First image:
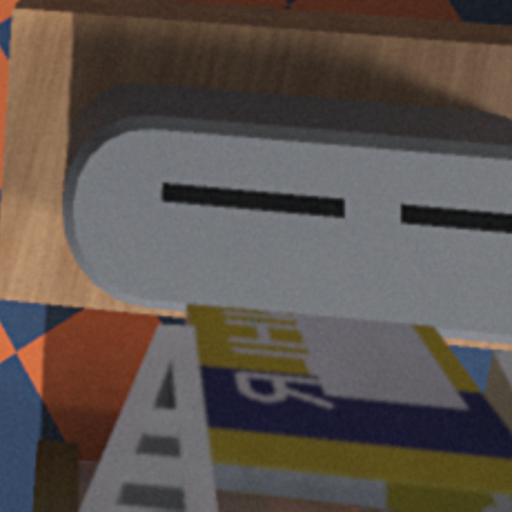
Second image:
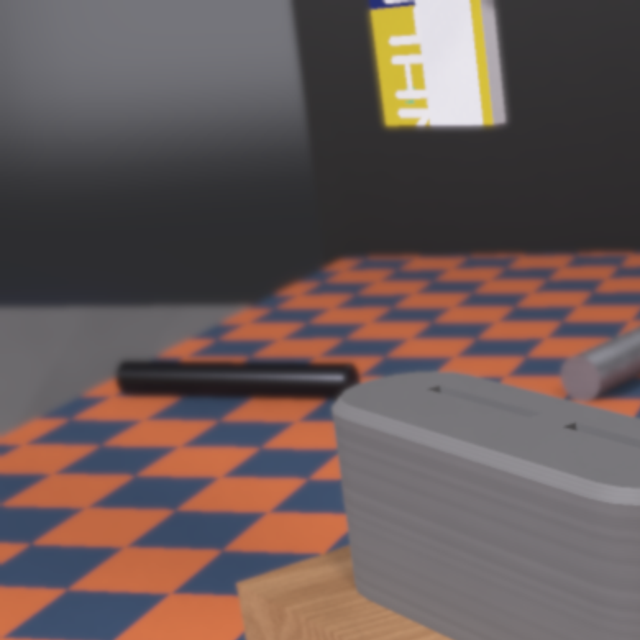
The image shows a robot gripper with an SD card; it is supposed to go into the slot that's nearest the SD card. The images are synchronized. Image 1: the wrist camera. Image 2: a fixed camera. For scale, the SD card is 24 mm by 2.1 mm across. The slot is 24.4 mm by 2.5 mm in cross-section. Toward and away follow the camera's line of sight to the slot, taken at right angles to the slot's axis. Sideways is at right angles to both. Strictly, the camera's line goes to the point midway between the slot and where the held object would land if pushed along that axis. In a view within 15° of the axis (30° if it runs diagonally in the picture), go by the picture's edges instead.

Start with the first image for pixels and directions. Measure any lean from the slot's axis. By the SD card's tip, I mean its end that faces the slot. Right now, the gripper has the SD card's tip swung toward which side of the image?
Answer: Right
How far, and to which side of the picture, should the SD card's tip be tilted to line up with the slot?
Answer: 2° to the left
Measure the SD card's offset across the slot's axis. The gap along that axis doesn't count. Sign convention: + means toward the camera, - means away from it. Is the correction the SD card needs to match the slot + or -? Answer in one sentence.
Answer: The correction is +.
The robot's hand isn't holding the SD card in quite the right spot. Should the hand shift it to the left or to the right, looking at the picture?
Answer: It should shift it to the right.
